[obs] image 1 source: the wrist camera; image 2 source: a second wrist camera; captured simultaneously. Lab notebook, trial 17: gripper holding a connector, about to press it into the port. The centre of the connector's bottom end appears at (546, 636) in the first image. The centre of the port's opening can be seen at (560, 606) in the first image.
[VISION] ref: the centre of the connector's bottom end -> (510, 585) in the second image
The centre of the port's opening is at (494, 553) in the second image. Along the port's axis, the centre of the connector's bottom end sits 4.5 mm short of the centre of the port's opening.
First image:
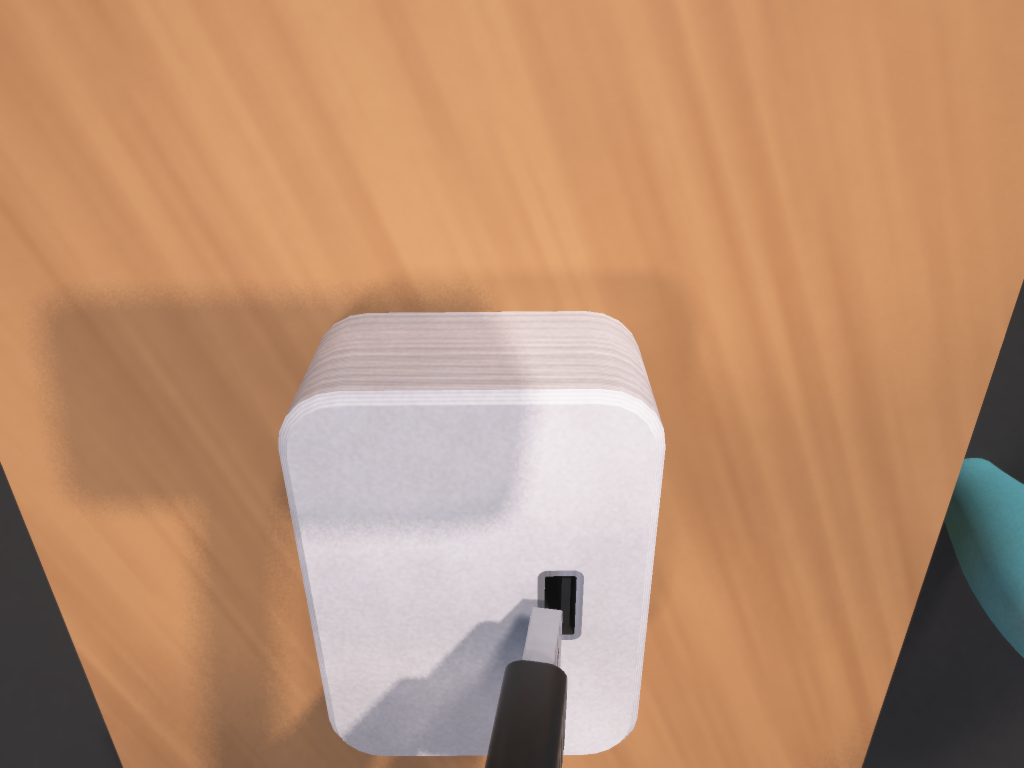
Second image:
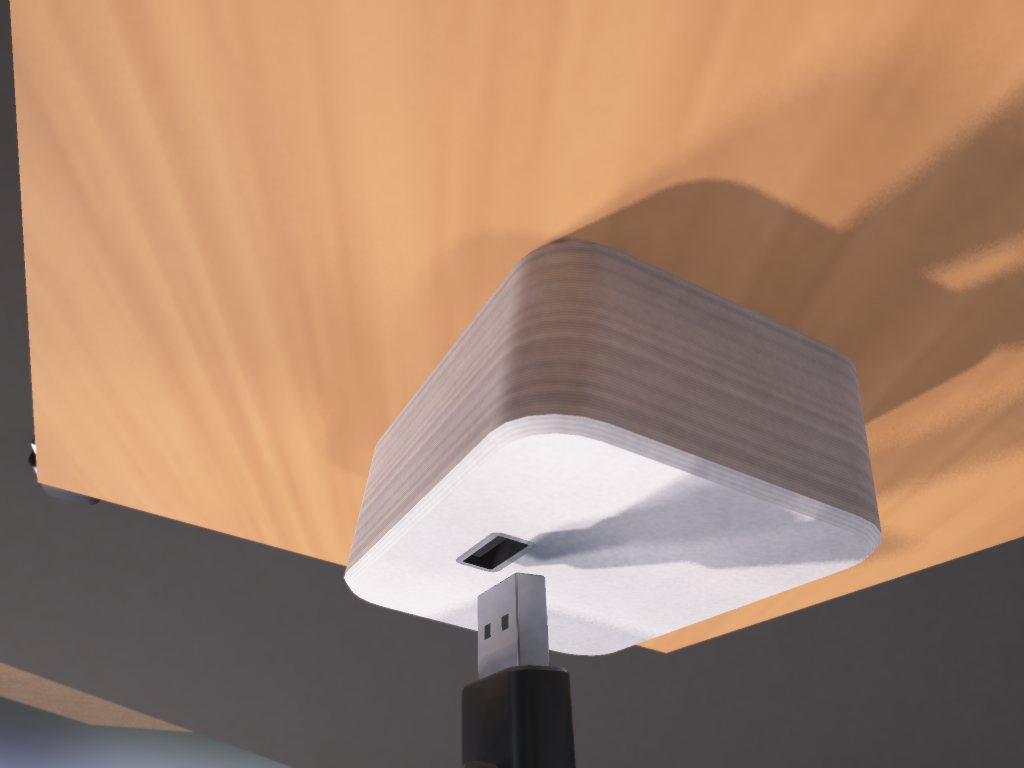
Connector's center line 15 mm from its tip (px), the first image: (532, 724)
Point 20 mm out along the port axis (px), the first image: (568, 719)
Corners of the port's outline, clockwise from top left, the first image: (544, 576), (576, 575), (574, 634), (544, 634)
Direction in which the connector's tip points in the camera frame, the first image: [0.16, -0.50, 0.85]
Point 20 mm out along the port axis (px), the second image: (474, 703)
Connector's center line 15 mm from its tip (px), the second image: (513, 703)
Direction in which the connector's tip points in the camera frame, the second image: [-0.03, -0.86, 0.50]
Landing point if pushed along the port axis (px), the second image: (513, 554)
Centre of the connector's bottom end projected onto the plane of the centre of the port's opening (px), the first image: (545, 613)
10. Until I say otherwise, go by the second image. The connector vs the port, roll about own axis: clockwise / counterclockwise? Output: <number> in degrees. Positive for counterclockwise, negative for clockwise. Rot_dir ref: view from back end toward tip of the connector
-0.5
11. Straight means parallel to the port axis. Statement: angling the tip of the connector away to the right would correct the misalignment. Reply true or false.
true
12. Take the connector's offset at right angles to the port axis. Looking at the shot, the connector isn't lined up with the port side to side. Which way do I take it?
Left
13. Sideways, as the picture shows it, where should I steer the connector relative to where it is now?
Further left
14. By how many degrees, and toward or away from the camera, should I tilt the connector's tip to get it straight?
3.3 degrees, away from the camera.
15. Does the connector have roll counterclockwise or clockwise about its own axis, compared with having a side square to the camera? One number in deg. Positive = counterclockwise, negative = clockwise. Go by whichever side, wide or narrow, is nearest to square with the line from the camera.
-27.2
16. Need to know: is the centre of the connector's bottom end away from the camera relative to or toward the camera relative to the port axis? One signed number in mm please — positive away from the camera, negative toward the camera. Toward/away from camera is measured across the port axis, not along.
-1
